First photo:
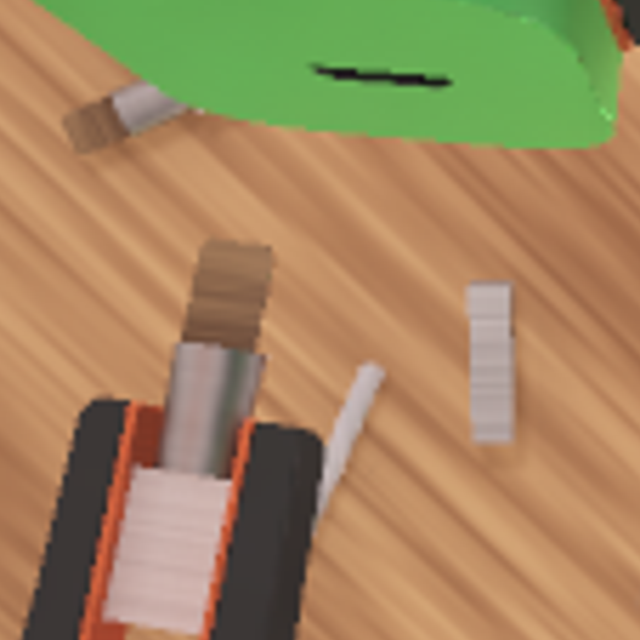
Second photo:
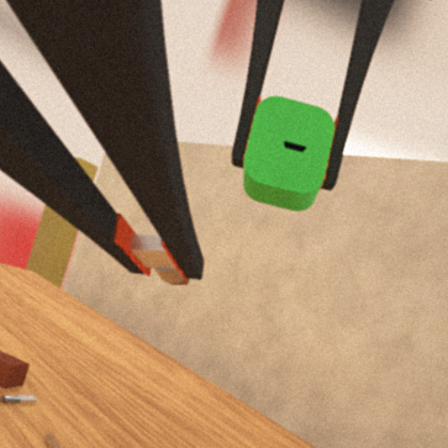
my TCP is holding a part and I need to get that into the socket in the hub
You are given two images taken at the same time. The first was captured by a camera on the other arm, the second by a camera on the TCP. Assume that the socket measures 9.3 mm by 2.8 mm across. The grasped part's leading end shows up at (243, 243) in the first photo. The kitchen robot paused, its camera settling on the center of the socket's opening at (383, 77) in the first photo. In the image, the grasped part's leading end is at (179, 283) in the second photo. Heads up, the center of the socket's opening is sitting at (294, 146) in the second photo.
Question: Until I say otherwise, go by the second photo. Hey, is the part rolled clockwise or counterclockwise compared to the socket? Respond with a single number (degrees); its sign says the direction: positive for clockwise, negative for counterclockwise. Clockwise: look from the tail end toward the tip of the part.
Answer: -10

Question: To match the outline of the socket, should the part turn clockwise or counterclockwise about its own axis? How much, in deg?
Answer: clockwise, 10°

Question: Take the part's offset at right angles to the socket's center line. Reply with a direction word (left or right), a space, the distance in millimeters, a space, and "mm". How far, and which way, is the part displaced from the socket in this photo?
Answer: left 42.9 mm

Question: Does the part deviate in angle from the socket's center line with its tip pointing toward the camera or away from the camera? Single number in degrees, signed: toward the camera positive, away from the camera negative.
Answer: 1

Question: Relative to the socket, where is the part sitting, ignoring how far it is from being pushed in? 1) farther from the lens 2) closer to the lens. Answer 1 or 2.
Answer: 2

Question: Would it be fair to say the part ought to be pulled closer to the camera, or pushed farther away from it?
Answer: pushed

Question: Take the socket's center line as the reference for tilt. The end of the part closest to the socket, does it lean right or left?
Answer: It leans right.
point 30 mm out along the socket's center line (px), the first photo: (327, 534)
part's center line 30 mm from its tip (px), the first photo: (181, 540)
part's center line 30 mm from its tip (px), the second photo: (158, 253)
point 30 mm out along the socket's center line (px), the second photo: (307, 91)
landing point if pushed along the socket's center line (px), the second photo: (180, 284)
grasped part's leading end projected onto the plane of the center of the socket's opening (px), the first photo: (245, 223)
